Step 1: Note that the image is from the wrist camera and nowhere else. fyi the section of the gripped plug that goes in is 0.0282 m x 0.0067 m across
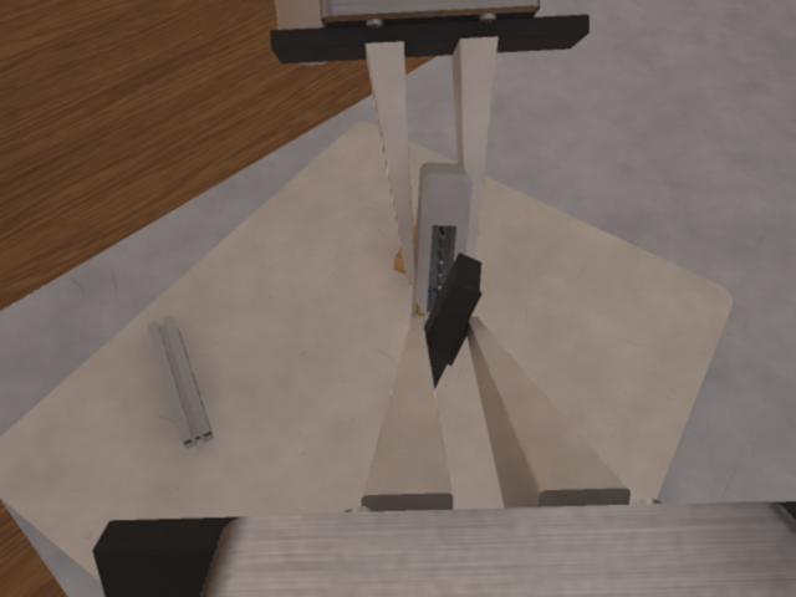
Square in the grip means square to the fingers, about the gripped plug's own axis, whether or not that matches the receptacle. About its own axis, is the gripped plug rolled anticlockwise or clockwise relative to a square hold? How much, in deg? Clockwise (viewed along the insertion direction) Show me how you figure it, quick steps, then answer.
Across its leading end, its midline runs from [437, 296] to [460, 306]
Square in the fingers, that would run from [436, 301] to [461, 302]
So it's rolled about 24° clockwise
Final answer: 24° clockwise
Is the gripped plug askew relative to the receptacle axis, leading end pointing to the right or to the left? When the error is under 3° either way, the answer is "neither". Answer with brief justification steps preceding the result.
Leading end at [448, 301]
20 mm back along its center line: [443, 328]
If it were straight, that would be at [456, 333]
The difference has a component of 11.8 px to the left
At about 4.08 px/mm, that's 11.8 / 4.08 = 2.9 mm
Its rear end leans asin(2.9 / 20) = 8° that way, so its leading end points to the right
Final answer: Right
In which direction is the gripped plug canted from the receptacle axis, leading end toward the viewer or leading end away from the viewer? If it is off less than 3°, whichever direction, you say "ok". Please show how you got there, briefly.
Leading end at [448, 301]
20 mm back along its center line: [443, 328]
If it were straight, that would be at [456, 333]
The difference has a component of 6.8 px toward the viewer
At about 3.66 px/mm, that's 6.8 / 3.66 = 1.9 mm
Its rear end leans asin(1.9 / 20) = 5° that way, so its leading end points away from the viewer
Final answer: Away
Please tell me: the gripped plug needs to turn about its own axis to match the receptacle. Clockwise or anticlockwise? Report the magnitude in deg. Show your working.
Across its leading end, its midline runs from [437, 296] to [460, 306]
Matched to the receptacle, that would run from [436, 300] to [461, 302]
So it's rolled about 20° clockwise
Final answer: 20° anticlockwise
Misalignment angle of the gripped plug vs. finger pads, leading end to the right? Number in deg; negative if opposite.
9
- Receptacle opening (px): [441, 270]
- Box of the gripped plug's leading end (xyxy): [417, 251, 481, 348]
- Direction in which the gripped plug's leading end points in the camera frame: [0.14, -0.33, 0.93]
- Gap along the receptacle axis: 25.2 mm
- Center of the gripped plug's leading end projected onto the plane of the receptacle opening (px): [441, 270]
